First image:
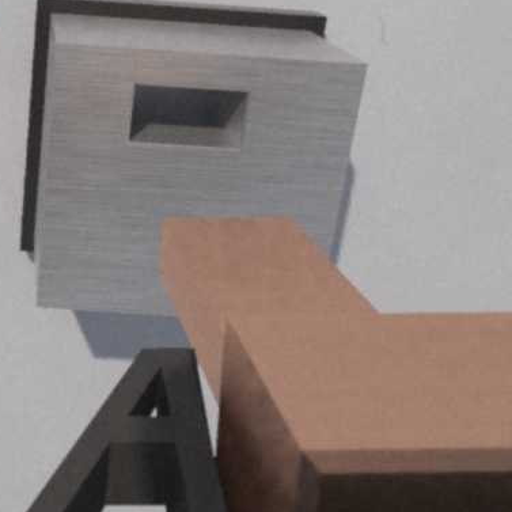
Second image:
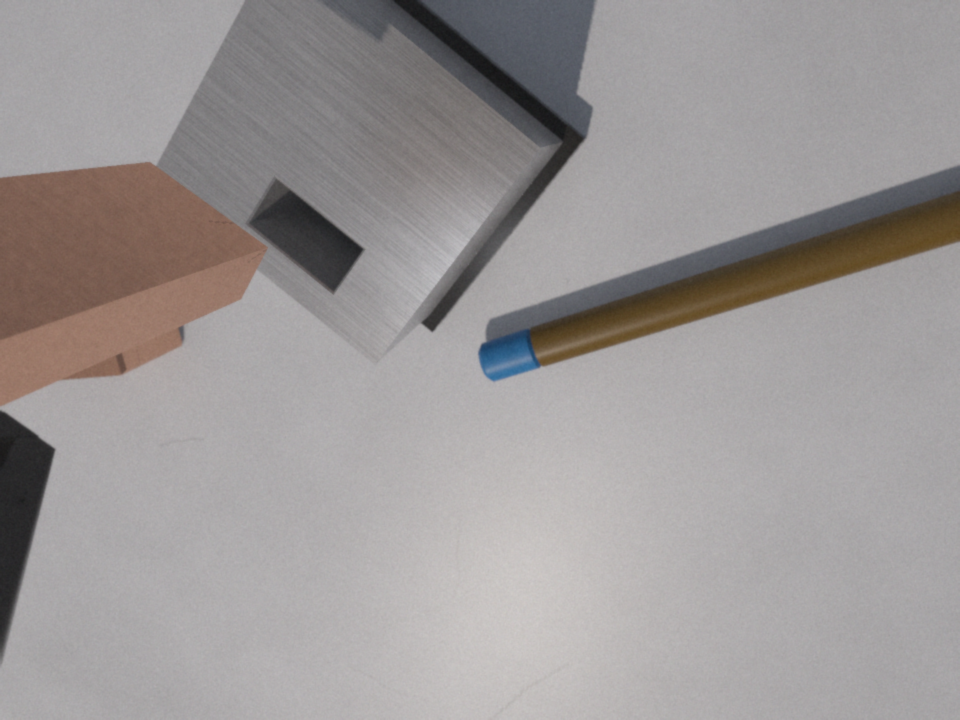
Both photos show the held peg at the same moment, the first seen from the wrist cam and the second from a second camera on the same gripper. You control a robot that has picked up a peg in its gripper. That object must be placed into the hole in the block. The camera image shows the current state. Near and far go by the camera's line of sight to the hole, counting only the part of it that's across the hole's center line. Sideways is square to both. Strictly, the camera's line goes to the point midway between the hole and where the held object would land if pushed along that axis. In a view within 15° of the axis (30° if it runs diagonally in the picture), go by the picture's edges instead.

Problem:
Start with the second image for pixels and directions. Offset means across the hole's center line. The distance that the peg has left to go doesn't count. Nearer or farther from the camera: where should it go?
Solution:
farther
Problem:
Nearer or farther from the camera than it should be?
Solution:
nearer
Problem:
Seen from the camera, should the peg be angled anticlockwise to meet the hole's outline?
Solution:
No
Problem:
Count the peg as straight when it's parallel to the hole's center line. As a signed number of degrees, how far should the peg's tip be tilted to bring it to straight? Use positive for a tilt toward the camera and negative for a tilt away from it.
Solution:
-2.4°
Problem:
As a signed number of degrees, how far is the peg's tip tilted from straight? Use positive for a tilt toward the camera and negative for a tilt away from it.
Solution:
+2.4°
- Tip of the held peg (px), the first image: (224, 245)
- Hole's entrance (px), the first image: (188, 117)
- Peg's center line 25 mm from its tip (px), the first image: (271, 316)
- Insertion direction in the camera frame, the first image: [0.00, -0.39, 0.92]
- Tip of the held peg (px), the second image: (196, 231)
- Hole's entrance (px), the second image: (304, 236)
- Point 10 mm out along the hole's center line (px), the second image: (277, 245)
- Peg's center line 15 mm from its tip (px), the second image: (105, 255)
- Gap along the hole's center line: 39 mm
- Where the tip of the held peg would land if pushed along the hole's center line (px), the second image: (329, 198)
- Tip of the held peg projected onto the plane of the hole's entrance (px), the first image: (181, 164)
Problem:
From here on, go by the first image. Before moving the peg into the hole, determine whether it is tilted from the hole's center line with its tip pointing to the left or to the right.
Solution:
Left
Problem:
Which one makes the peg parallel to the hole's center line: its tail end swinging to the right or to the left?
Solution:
Left
